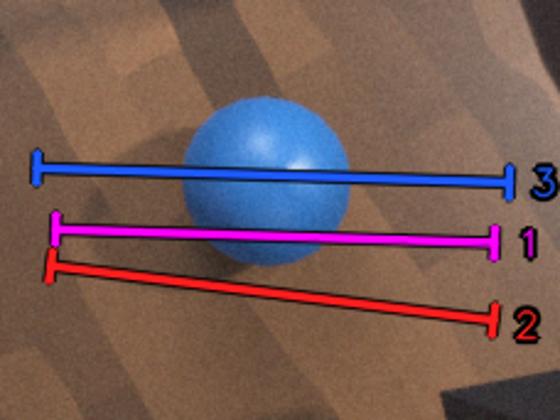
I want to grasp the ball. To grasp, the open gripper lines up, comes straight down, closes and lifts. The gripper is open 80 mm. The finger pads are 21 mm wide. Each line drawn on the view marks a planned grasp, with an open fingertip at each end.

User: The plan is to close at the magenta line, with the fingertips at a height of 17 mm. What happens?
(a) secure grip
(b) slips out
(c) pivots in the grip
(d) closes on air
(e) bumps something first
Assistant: a
